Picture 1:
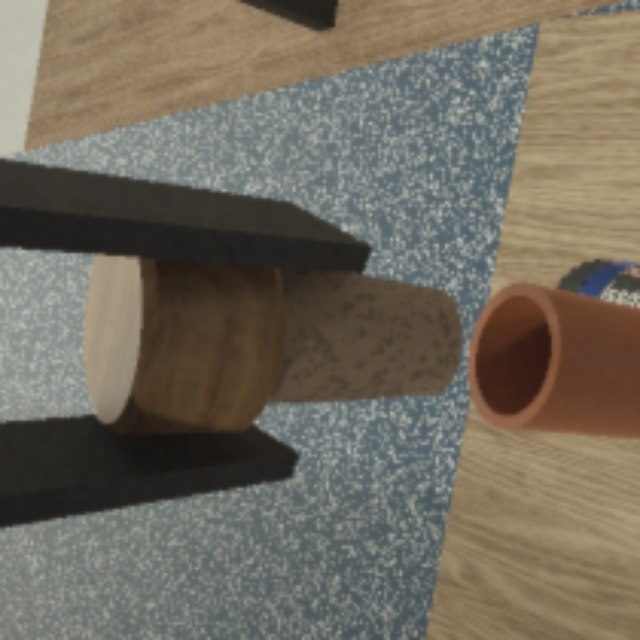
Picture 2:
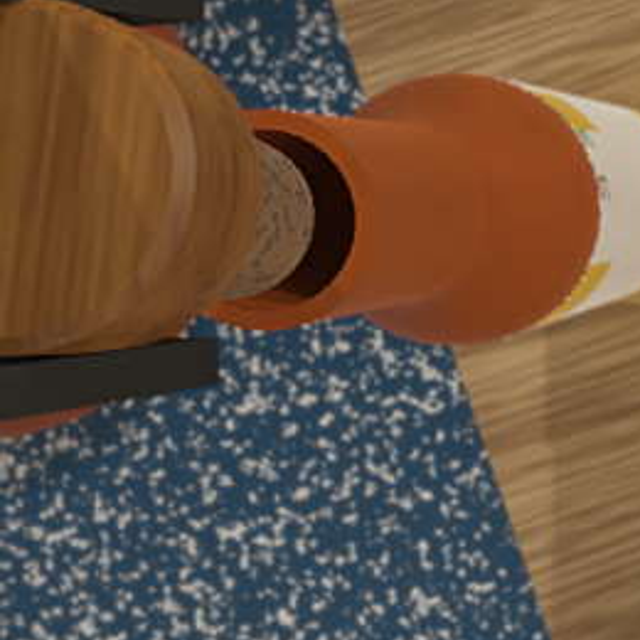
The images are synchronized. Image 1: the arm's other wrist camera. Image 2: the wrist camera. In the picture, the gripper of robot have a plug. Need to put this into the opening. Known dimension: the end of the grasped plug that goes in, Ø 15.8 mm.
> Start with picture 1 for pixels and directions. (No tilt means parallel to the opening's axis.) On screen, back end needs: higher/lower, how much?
Higher, 5°
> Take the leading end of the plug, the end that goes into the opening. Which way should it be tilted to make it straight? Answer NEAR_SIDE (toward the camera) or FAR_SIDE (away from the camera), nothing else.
FAR_SIDE
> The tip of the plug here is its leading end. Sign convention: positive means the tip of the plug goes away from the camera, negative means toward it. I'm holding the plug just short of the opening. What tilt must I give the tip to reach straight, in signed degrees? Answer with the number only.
4
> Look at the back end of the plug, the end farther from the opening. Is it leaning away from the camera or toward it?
Away
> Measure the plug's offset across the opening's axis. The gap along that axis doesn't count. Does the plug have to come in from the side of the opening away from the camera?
Yes
